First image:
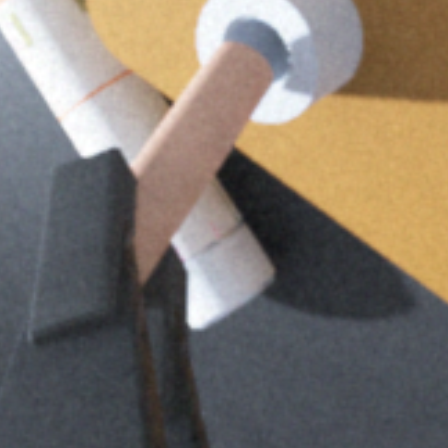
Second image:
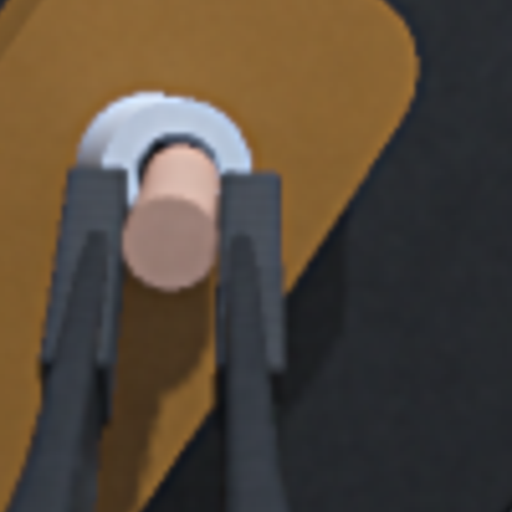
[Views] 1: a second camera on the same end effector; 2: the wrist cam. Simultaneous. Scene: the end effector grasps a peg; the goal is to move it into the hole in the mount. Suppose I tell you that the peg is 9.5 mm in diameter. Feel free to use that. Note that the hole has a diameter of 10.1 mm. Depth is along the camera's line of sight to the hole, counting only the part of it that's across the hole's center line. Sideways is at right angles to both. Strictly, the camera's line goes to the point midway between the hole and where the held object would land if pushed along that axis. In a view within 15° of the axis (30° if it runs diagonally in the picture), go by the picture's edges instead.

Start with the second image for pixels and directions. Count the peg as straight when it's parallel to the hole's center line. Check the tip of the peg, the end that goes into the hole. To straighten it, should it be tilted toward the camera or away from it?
Toward the camera

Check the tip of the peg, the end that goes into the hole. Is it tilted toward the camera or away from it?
Away from it

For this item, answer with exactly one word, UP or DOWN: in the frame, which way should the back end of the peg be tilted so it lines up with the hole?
UP

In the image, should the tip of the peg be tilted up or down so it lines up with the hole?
down

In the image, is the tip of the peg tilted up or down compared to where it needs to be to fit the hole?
up

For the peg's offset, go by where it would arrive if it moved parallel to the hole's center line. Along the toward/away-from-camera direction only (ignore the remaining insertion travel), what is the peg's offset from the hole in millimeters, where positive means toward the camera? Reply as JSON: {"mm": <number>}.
{"mm": 0.7}

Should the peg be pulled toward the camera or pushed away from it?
pushed
